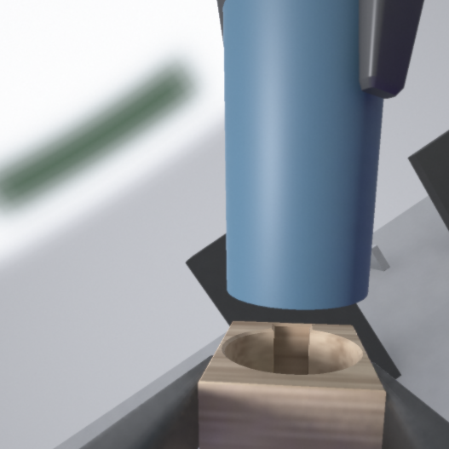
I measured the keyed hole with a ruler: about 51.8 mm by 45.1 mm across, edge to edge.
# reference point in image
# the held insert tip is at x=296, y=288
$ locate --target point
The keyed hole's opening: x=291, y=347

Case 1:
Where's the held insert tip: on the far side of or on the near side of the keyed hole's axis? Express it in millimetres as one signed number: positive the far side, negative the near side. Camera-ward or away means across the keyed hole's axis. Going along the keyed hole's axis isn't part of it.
-10.6
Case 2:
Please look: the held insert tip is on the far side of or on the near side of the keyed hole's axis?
near side
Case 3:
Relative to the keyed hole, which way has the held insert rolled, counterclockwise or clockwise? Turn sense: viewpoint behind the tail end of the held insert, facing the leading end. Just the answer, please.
clockwise
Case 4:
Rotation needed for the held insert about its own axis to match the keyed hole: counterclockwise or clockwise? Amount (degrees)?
counterclockwise, 28.8°
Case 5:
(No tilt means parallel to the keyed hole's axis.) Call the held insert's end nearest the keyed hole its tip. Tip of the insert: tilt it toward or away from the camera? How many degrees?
Toward, 4.1°
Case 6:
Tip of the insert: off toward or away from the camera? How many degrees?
Away, 4.1°
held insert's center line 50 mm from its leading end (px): x=302, y=109
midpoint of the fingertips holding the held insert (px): x=306, y=114
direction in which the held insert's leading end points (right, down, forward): [-0.01, 0.96, 0.27]
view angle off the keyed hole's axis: 71.2°
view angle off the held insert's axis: 75.2°
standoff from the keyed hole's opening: 22.4 mm
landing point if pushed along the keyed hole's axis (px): x=294, y=358
